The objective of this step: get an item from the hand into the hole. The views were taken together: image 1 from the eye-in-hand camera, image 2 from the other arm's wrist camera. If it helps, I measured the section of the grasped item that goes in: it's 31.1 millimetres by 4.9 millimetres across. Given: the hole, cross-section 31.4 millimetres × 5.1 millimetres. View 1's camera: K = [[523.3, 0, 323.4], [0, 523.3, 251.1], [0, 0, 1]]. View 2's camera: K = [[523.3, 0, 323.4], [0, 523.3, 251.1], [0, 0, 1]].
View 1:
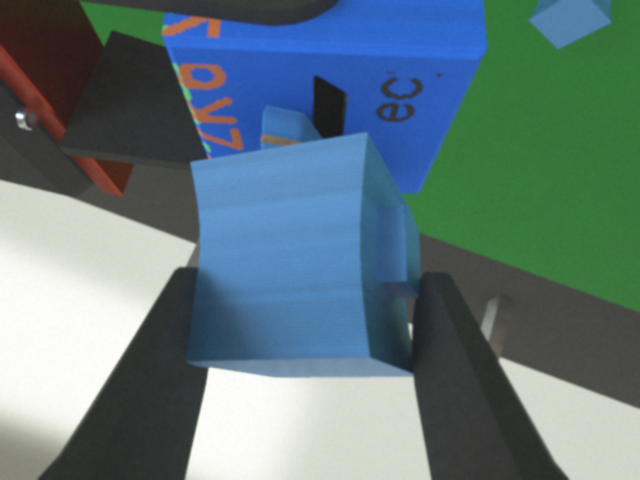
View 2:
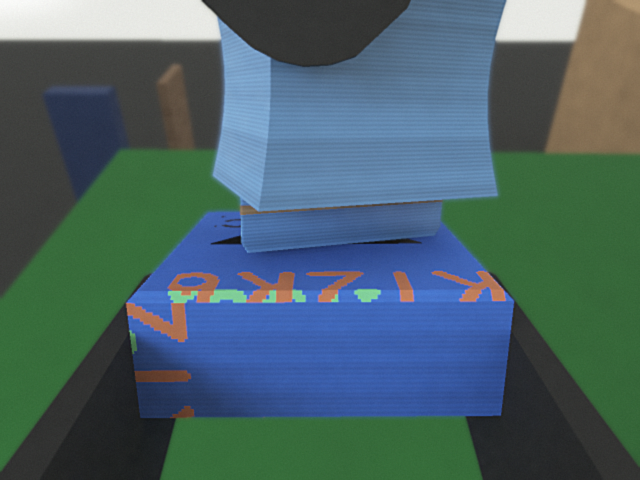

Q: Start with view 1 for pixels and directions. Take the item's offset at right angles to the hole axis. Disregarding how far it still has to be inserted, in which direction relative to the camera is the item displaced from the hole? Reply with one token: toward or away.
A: away
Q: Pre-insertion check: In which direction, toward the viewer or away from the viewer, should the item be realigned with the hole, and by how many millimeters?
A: Toward the viewer, 4 mm
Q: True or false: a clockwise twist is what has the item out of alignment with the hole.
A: False
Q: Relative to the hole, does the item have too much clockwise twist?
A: No.
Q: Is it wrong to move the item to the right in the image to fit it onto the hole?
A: No
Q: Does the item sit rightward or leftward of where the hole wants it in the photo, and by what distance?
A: Leftward, 2 mm
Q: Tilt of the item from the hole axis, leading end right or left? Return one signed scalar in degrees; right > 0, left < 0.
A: -1
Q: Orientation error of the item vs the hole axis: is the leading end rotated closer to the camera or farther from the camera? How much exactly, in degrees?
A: closer, 1°
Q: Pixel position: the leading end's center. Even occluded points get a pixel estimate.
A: [315, 149]
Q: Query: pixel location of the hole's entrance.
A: [327, 135]
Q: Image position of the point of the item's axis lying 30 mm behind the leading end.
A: [312, 321]
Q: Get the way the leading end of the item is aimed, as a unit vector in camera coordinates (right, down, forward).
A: [0.02, -0.96, 0.30]
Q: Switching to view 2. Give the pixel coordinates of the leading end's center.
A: [341, 239]
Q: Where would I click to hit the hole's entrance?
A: [316, 239]
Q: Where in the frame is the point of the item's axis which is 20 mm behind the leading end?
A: [345, 98]
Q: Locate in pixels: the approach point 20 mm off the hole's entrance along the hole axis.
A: [315, 102]
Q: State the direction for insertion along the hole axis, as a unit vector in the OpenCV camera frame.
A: [0.00, 0.95, 0.30]
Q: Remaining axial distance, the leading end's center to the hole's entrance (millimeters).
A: 1 mm
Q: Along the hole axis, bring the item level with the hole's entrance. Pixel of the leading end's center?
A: [341, 242]
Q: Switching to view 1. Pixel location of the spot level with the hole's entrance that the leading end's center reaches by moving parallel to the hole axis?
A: [315, 146]
